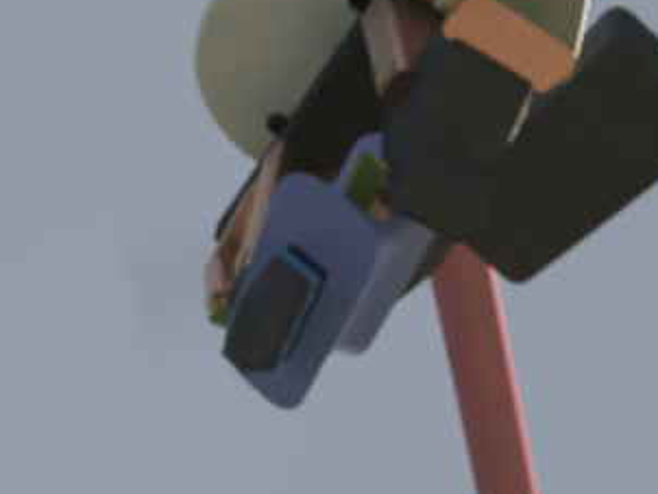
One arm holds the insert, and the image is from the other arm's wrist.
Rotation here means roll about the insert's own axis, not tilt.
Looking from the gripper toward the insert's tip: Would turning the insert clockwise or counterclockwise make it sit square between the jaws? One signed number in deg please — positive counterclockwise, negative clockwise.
14

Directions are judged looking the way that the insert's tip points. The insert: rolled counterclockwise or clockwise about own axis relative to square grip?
Clockwise

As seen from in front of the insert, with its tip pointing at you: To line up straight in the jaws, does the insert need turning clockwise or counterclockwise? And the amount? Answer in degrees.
14° clockwise
